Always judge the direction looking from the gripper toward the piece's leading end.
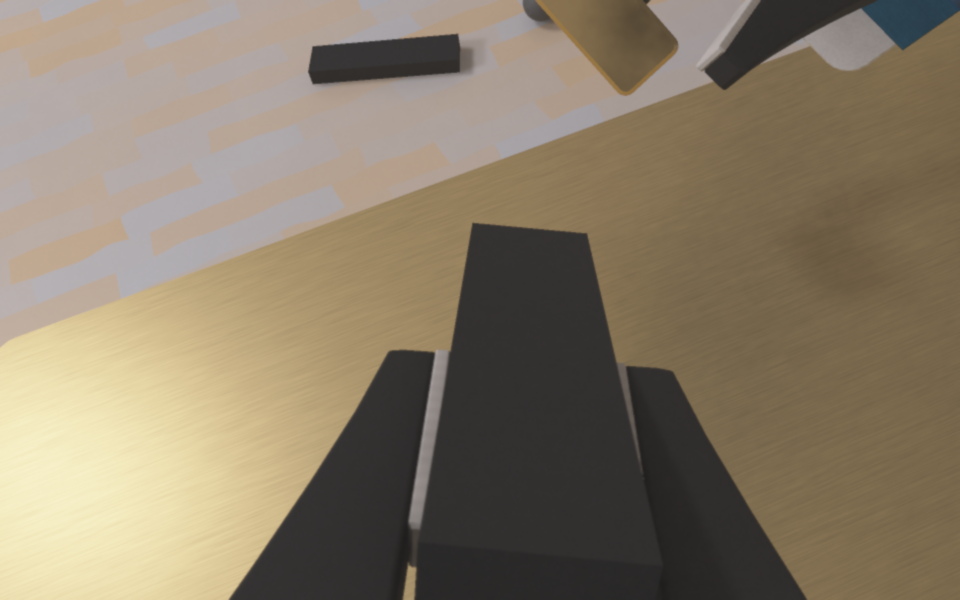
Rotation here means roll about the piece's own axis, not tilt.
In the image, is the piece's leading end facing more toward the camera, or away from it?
away
